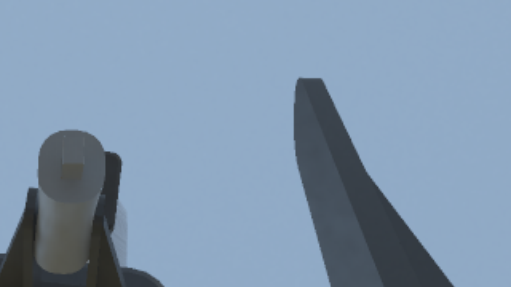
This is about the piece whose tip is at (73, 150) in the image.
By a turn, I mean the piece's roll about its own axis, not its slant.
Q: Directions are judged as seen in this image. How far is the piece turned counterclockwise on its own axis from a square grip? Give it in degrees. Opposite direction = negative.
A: 5
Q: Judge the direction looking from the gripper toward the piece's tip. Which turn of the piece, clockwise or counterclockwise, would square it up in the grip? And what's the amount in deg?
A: counterclockwise, 5 degrees
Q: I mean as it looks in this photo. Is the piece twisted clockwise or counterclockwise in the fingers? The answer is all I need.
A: counterclockwise
